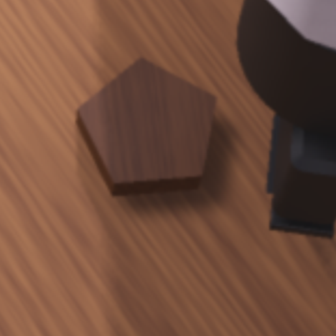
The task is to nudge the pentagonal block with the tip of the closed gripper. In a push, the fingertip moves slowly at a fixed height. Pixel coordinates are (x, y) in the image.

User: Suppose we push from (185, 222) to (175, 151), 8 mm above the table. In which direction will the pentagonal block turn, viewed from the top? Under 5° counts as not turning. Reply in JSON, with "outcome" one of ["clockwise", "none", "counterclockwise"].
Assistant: {"outcome": "counterclockwise"}
